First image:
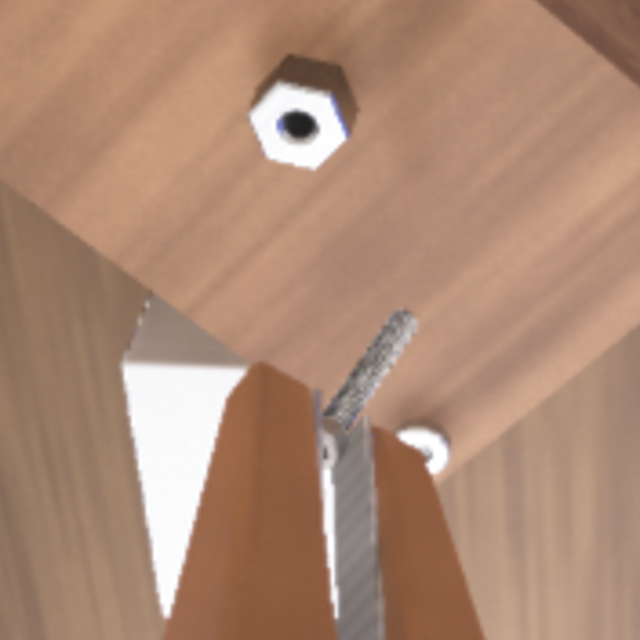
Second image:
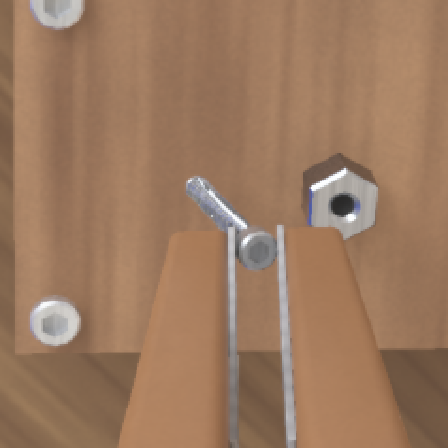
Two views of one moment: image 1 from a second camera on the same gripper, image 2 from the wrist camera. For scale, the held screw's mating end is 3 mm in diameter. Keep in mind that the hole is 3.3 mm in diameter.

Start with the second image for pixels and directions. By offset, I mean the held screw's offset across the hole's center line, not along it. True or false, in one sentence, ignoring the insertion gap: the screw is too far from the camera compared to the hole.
False, it is not too far from the camera.

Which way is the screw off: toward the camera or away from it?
Toward the camera, 12.3 mm.

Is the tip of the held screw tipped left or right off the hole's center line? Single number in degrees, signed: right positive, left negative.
-13

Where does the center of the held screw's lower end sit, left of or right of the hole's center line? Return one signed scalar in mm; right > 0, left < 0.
-17.4

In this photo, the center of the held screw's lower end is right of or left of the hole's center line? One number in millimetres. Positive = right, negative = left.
-17.4

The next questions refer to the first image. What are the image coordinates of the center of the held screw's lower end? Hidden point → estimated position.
[404, 320]

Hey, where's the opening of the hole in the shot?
[297, 128]

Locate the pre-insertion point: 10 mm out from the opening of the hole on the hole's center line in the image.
[280, 180]

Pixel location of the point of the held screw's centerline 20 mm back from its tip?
[332, 426]

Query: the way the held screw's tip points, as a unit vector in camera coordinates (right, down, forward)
[0.37, -0.44, 0.82]

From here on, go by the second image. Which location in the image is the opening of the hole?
[343, 207]

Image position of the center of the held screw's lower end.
[196, 186]

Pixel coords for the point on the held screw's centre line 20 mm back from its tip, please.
[247, 239]

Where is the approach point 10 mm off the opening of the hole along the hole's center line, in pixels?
[356, 239]

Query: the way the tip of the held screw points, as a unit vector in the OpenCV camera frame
[-0.32, -0.23, 0.92]

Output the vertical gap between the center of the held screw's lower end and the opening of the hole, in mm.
7.1 mm

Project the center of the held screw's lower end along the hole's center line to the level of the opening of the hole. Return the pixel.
[192, 165]

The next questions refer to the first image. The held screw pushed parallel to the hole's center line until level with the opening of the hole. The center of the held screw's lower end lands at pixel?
[412, 281]

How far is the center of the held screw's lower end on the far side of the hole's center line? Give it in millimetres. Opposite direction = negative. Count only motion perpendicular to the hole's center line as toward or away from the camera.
14.6

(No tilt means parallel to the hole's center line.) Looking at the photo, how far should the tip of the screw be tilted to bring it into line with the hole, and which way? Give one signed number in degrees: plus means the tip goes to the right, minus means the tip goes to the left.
-13°

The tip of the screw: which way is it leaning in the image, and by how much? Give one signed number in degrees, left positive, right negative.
-13°
